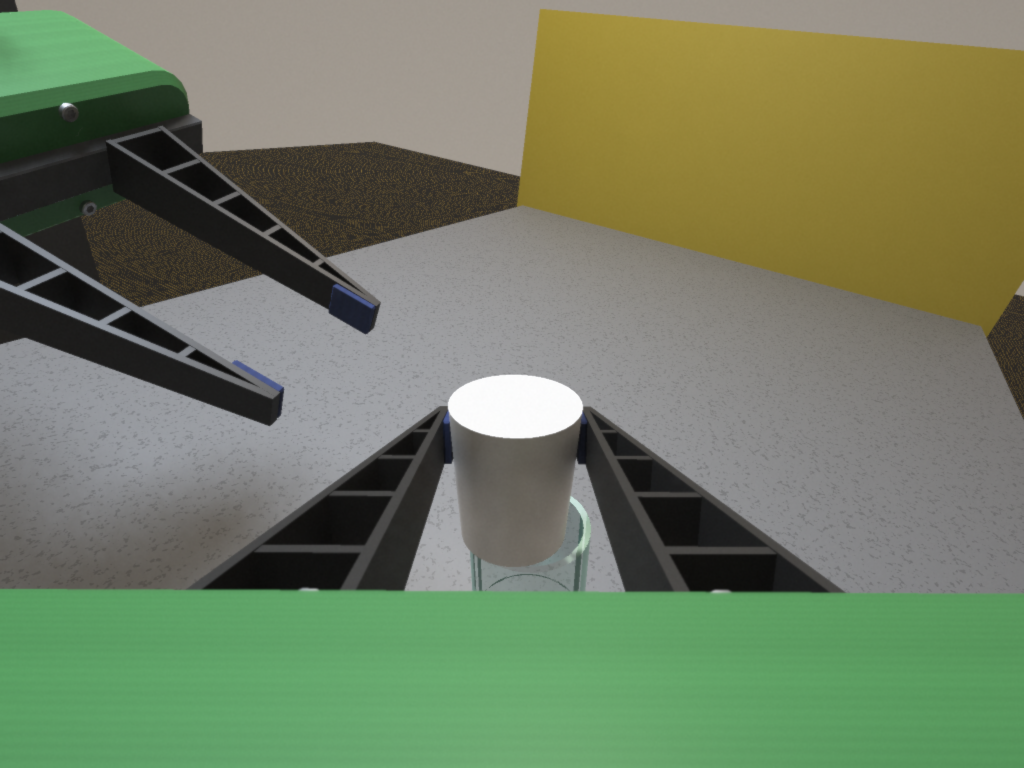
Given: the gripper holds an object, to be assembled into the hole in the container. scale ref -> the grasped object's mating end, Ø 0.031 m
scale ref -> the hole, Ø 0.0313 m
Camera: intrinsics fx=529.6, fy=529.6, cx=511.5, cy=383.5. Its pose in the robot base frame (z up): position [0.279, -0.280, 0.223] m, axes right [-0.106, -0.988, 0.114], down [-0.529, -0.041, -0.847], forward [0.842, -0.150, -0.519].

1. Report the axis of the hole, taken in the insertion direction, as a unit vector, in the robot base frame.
[-0.05, -0.11, -0.99]
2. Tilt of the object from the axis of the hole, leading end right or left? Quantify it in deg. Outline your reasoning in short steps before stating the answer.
Leading end at (513, 528)
30 mm back along its center line: (514, 435)
If it were straight, that would be at (512, 440)
The difference has a component of 1.9 px right
At about 3.98 px/mm, that's 1.9 / 3.98 = 0.5 mm
Its back end leans asin(0.5 / 30) = 1° that way, so its leading end points left
=> 1 deg left
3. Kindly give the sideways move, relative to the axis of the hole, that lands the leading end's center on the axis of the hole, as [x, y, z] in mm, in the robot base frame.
[5.0, -5.3, 0.4]
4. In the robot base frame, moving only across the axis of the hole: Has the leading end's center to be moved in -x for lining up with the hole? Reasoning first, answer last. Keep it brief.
Move right ≈ 4.6 mm, along [-0.13, -0.98, 0.12]
Move away from the camera ≈ 5.6 mm, along [0.99, -0.13, -0.03]
x: 4.6 × -0.13 + 5.6 × 0.99 = 4.9 mm
=> no
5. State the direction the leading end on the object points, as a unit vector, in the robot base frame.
[-0.11, -0.09, -0.99]
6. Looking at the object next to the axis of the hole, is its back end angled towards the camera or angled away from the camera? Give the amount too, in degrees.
4 deg away
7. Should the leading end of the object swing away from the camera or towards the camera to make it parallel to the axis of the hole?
away
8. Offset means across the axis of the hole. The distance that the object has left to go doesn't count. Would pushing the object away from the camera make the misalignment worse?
No
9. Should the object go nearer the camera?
No
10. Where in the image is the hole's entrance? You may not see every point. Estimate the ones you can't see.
(529, 523)
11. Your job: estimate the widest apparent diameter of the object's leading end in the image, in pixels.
103
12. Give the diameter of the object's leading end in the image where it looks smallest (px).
70
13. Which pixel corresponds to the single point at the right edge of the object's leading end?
(564, 529)
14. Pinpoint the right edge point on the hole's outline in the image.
(583, 524)
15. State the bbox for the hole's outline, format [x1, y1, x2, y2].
[475, 488, 583, 566]
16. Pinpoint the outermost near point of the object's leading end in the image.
(512, 567)
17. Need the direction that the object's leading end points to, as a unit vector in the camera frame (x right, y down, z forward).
[-0.01, 0.90, 0.43]
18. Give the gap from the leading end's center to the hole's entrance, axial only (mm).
3.6
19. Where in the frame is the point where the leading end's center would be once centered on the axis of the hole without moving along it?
(529, 514)
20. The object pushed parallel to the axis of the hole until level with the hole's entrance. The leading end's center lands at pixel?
(513, 538)
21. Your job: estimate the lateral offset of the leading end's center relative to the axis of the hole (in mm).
7.3
